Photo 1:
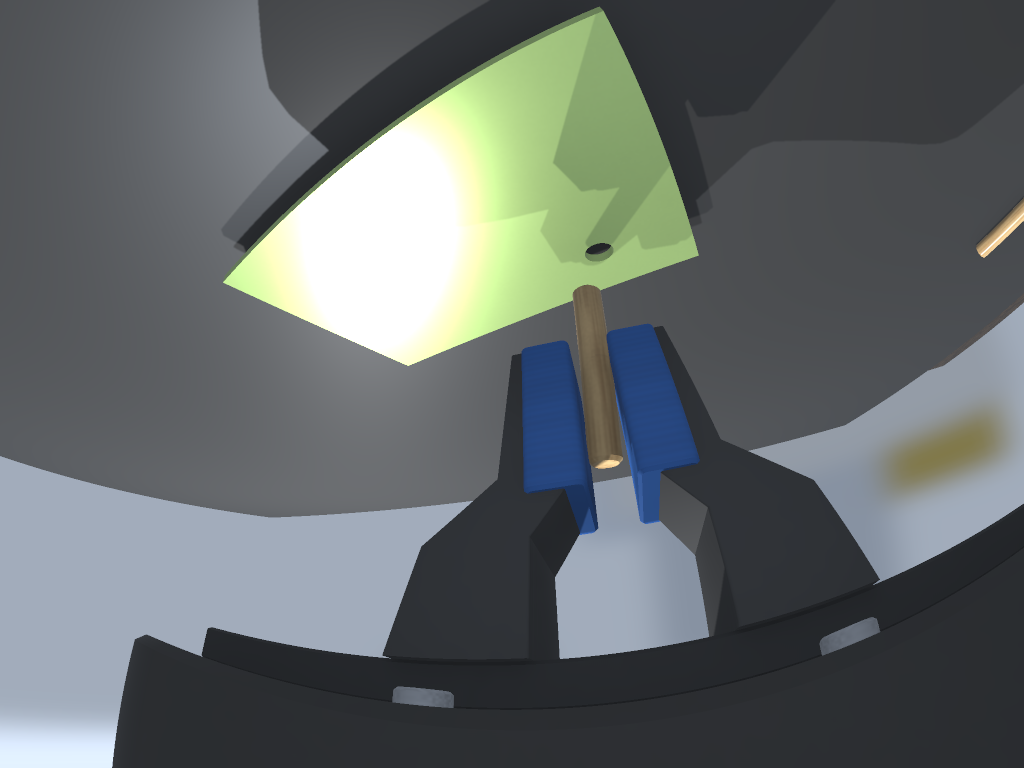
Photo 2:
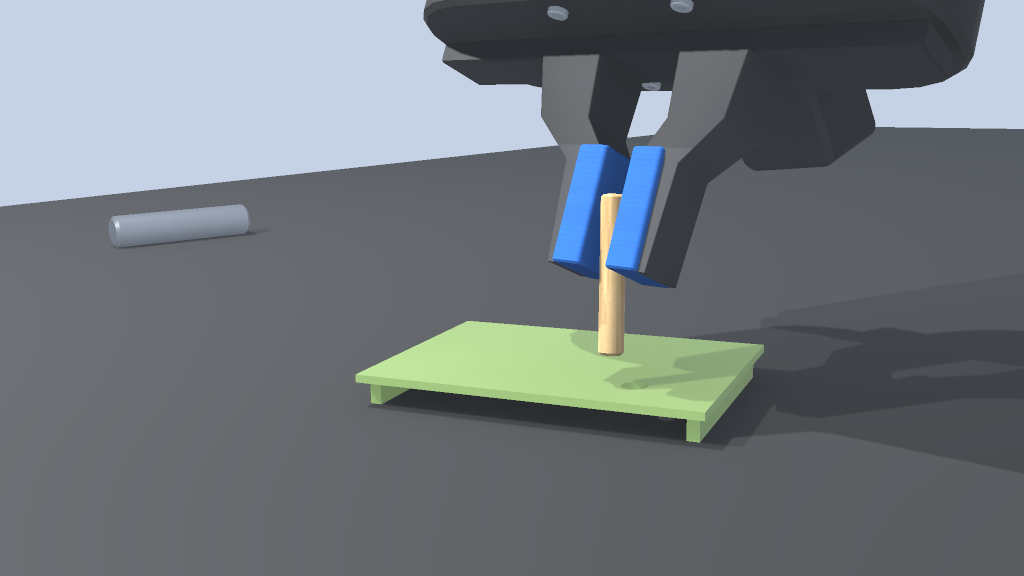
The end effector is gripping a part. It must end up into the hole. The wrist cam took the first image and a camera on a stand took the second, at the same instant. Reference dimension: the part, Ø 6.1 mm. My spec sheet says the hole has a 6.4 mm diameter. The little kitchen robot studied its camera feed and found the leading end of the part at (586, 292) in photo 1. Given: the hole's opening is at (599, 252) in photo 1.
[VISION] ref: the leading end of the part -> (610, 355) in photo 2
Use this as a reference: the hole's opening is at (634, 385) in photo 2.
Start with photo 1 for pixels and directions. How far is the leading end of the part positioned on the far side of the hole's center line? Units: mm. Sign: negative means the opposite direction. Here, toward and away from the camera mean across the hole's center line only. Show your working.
Photo 1: tip at (586, 292), hole at (599, 252)
Photo 2: tip at (610, 355), hole at (634, 385)
Let g be the gap along the axis, d the offset away from photo 1's camera, and s the offset to the right in photo 1
s ≈ -4.8 mm
In photo 1 it looks 7.4 mm out along the axis: 0.8 g + 0.6 d + 0.02 s = 7.4
In photo 2 it looks 7.1 mm out along the axis: 0.96 g - 0.24 d - 0.15 s = 7.1
Solving: g = 7.3 mm, d = 2.7 mm
So: 2.7
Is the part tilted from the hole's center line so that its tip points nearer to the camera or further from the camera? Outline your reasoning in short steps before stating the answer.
If it were straight, the part would be seen about 58° from end-on
It's seen about 50° from end-on
Its rear end leans 58 - 50 = 8° nearer to the camera, so its tip points further from the camera
So: Further
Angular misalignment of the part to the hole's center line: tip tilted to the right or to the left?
Right
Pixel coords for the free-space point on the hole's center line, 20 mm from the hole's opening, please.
(620, 333)
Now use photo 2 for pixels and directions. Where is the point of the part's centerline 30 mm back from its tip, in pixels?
(613, 227)
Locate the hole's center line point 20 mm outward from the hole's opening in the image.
(634, 302)
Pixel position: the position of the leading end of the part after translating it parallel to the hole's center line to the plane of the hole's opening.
(611, 385)
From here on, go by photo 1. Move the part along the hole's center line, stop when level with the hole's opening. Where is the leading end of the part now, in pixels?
(580, 264)
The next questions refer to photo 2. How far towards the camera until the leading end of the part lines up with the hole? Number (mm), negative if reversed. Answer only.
0.2
